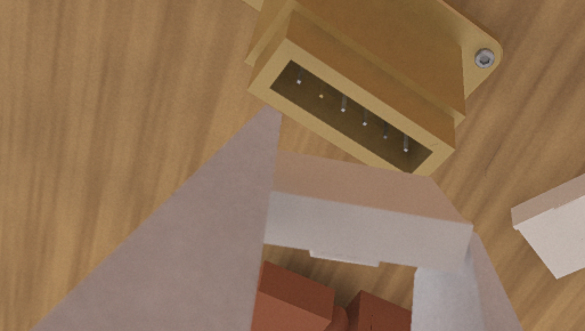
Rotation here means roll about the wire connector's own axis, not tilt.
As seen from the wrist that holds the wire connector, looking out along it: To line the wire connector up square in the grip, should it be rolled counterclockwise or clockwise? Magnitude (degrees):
22° clockwise
